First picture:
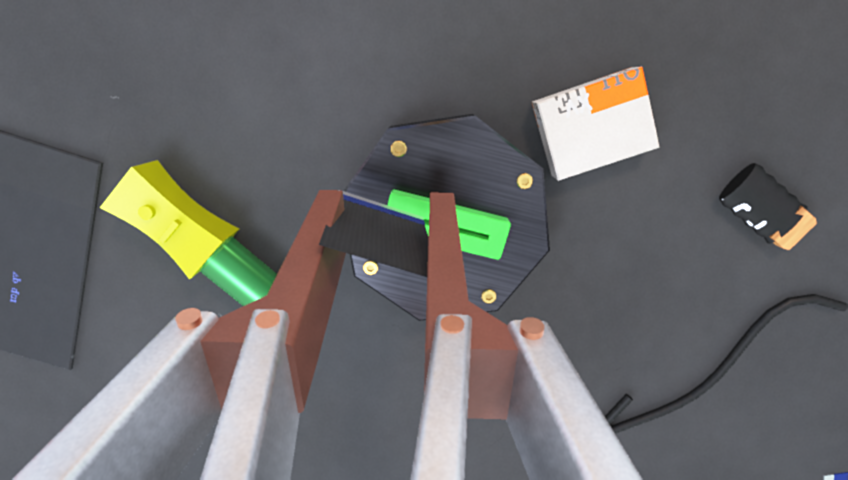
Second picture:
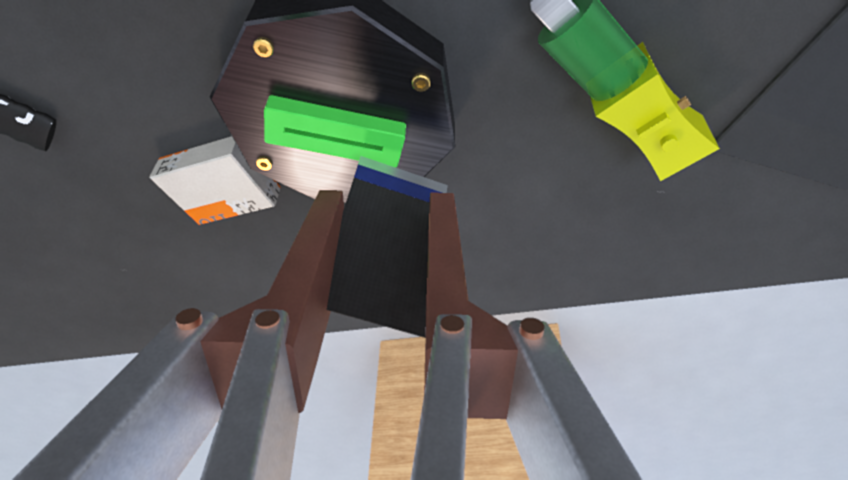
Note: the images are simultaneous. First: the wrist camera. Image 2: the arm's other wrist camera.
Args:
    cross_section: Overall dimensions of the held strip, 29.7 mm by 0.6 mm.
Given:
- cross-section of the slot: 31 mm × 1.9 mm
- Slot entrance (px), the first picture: [446, 227]
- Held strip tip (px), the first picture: [381, 204]
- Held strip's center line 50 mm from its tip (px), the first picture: [381, 253]
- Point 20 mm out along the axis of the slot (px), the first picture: [447, 243]
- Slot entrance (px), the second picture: [334, 140]
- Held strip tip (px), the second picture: [404, 171]
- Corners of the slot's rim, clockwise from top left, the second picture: [284, 127], [382, 147], [381, 151], [284, 132]
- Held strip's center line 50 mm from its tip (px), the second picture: [375, 300]
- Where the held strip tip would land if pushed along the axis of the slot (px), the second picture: [405, 161]
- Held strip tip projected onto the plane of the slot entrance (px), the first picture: [382, 201]
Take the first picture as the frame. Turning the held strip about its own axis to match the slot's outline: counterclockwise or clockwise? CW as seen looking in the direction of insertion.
Counterclockwise
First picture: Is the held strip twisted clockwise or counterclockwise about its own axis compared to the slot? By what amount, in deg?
Clockwise, 5 degrees
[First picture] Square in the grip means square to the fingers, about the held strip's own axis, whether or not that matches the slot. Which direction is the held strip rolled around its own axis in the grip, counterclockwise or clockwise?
Clockwise
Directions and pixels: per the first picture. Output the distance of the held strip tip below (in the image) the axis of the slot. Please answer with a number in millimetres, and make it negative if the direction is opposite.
-9
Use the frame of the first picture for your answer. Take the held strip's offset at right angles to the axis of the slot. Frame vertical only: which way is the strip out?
Toward the top
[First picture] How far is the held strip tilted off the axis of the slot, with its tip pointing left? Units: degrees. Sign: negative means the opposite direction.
6
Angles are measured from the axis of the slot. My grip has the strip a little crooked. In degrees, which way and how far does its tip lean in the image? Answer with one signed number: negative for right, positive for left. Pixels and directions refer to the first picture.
6°
